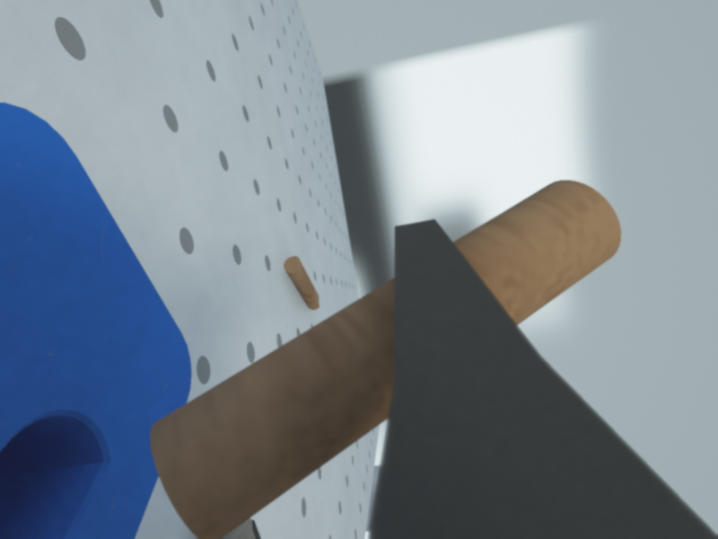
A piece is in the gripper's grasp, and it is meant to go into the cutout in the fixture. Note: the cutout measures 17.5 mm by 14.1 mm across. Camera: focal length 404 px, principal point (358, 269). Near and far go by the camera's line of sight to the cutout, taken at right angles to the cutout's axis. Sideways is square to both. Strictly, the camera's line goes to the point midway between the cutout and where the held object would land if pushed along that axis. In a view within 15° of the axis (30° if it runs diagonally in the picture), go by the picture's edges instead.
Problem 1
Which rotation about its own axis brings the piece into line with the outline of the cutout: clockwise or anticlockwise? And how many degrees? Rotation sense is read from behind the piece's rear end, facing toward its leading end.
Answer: 0.0 degrees
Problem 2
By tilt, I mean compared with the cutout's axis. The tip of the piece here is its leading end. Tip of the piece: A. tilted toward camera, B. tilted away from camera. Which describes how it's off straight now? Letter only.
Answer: A
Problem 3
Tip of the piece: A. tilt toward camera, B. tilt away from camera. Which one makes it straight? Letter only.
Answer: B
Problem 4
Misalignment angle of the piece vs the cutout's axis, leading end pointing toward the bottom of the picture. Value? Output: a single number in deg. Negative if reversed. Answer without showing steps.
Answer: 26.4
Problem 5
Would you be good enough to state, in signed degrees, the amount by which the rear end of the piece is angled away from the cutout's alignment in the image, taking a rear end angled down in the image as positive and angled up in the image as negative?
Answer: -26.4°
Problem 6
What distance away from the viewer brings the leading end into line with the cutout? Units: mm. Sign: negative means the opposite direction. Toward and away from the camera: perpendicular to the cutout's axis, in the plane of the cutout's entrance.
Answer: -3.3
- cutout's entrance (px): (55, 492)
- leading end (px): (186, 479)
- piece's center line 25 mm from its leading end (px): (356, 366)
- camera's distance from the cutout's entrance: 6.5 cm
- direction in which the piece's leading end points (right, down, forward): [-0.83, 0.48, -0.27]
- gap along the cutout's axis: 14.6 mm
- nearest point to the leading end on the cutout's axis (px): (171, 476)
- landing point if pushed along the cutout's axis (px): (76, 494)
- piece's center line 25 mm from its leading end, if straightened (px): (388, 451)
